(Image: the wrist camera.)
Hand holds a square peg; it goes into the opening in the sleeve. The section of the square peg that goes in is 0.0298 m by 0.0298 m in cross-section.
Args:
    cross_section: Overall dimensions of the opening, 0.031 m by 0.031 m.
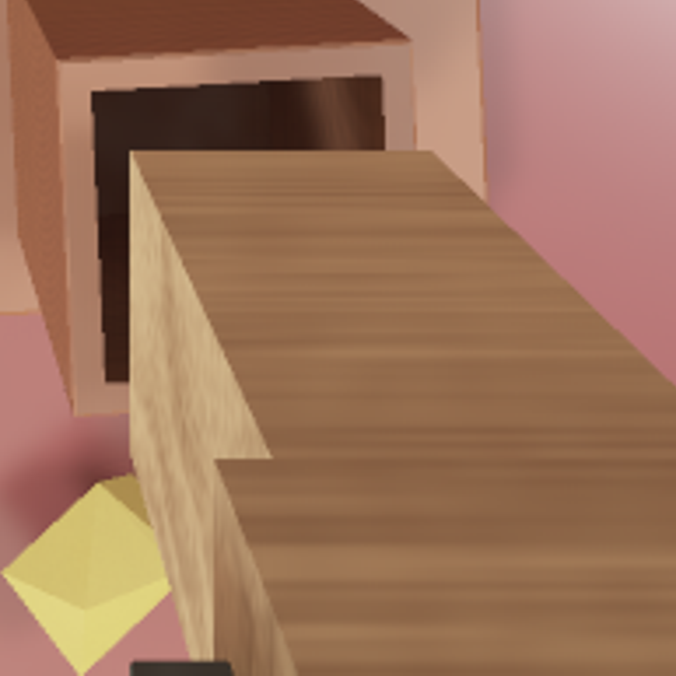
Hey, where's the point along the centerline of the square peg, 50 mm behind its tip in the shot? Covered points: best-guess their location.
[418, 538]
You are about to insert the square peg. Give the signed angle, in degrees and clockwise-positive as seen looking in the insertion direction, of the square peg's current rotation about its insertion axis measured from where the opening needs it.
+3°
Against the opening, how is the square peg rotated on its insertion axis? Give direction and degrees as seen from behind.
Clockwise 3°
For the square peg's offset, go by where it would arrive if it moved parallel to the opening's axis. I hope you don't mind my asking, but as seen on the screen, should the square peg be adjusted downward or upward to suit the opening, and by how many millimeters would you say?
Upward, 3 mm
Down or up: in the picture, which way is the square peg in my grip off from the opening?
down
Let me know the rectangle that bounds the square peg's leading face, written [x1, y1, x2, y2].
[130, 151, 432, 452]
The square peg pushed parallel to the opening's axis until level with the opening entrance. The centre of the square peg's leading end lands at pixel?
[252, 258]
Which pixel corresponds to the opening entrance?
[243, 229]
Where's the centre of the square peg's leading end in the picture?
[281, 301]
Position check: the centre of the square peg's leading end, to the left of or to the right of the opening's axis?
Right
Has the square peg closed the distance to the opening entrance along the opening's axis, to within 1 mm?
No
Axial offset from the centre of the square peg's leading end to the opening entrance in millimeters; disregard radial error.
13 mm
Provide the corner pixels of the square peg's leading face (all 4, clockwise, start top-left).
[130, 151], [432, 151], [432, 452], [130, 452]
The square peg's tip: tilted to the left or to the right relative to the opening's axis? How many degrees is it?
Right, 2°
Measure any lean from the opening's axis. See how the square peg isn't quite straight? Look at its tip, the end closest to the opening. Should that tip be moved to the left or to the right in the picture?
Left
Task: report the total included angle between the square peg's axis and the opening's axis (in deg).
2°
